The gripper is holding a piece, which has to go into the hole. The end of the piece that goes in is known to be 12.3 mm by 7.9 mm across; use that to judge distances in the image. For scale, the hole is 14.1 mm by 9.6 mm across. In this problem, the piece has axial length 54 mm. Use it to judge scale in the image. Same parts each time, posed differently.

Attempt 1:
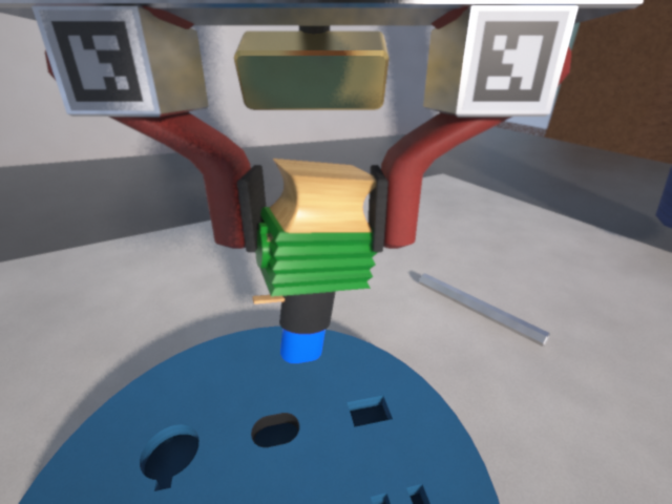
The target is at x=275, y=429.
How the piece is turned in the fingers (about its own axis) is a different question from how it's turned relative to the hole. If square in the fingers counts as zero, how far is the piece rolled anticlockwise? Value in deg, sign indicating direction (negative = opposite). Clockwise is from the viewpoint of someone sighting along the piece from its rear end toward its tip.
22

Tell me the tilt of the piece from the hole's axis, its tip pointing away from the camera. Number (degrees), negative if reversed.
-4

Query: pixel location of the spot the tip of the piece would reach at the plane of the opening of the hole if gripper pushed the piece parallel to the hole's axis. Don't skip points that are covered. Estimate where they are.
x=303, y=404

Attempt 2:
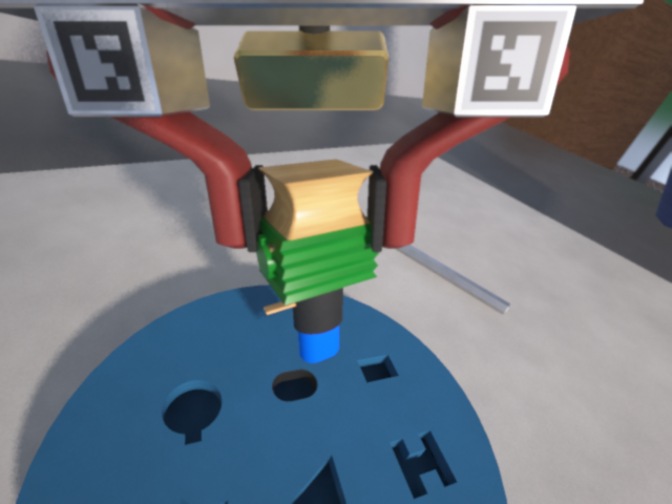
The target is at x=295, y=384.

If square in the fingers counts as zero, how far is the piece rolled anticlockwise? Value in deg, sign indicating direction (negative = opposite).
29

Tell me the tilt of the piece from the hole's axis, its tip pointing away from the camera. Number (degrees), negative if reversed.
-9

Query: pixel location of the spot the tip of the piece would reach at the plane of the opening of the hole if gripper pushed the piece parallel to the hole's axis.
x=311, y=380
